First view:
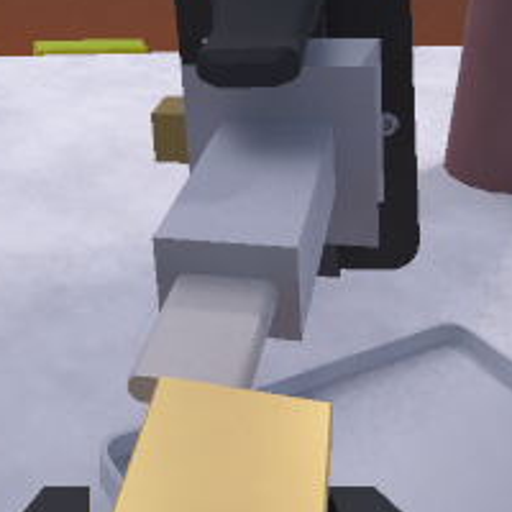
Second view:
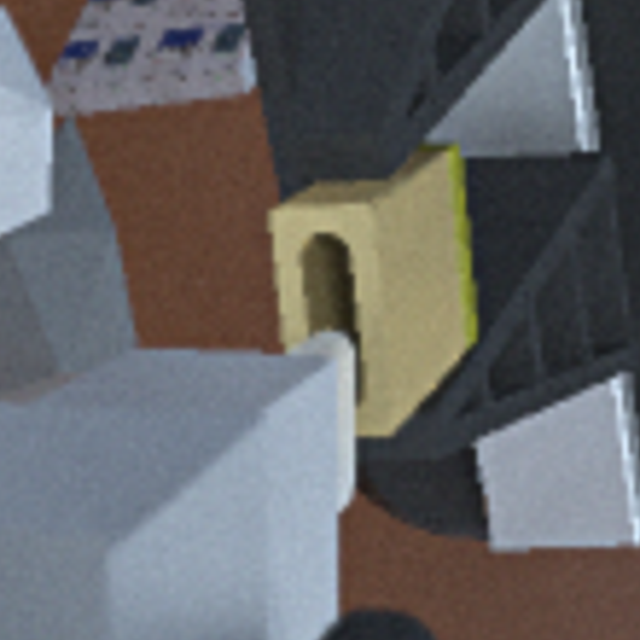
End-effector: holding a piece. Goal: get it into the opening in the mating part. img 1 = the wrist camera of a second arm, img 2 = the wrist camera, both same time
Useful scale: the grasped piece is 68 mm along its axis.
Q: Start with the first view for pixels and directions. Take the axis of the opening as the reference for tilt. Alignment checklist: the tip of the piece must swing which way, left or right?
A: right
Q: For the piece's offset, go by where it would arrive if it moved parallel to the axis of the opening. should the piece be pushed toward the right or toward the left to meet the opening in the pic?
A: toward the right
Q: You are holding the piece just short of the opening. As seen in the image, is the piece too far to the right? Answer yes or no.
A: No
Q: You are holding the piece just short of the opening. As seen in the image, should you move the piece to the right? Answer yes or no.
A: Yes
